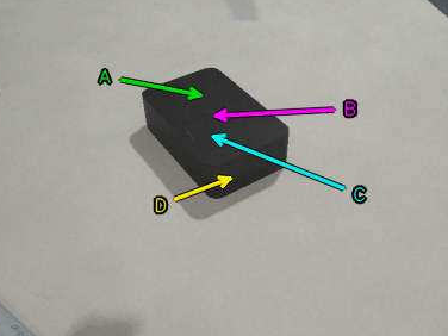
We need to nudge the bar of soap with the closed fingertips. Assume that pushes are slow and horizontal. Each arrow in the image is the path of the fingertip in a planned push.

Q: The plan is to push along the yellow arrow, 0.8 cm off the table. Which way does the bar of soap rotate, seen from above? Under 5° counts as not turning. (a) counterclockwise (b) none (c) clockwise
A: a

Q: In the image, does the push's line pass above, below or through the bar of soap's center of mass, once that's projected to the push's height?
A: Below it

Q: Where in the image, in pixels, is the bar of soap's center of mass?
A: (213, 127)

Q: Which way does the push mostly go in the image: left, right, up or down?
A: right
